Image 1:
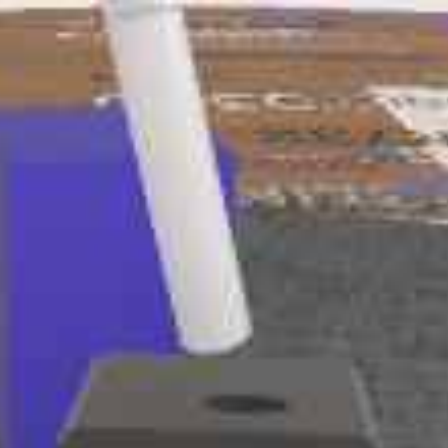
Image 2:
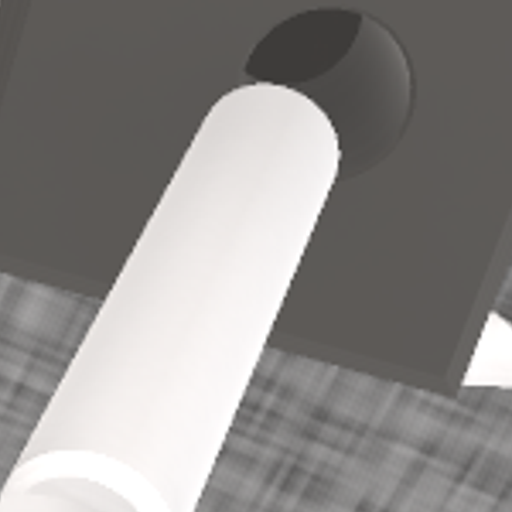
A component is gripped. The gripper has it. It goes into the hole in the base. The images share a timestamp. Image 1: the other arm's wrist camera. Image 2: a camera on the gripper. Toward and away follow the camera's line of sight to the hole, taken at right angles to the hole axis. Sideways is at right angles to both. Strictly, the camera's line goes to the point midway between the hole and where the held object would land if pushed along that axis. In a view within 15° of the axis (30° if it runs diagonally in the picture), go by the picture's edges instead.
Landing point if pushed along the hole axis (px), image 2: (260,109)
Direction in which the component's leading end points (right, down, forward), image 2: [0.27, -0.55, 0.79]
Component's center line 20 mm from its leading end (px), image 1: (185,199)
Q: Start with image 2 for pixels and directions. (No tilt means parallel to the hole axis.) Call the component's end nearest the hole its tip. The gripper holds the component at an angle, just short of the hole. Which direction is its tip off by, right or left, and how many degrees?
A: Right, 19 degrees
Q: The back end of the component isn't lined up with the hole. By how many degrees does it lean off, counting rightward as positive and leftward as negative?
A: -19°
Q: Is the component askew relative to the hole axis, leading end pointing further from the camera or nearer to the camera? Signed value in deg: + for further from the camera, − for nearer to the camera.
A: -2
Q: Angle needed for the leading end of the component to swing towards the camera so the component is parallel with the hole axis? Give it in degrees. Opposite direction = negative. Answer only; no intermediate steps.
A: -2
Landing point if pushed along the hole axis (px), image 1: (215,406)
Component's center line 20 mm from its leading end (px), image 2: (200,292)
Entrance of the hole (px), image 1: (245,403)
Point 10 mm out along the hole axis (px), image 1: (249,328)
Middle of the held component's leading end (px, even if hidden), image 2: (271,144)
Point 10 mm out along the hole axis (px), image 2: (343,135)
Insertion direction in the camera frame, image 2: [-0.01, -0.42, 0.91]
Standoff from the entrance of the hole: 8.4 mm
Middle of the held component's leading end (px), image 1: (217,342)
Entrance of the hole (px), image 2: (325,95)
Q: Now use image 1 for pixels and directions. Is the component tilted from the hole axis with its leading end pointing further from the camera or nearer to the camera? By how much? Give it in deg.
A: 14° further
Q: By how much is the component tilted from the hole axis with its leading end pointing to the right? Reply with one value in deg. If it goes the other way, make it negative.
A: 13
